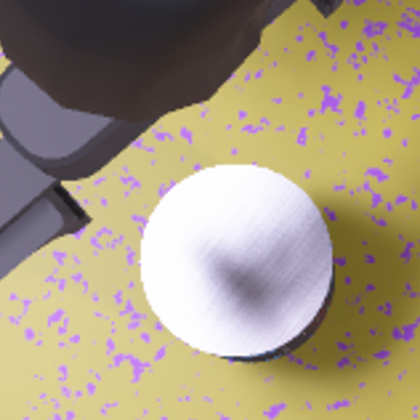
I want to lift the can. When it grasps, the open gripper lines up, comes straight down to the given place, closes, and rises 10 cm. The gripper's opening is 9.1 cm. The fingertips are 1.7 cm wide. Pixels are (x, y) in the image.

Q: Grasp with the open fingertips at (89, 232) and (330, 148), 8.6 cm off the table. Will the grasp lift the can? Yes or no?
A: No
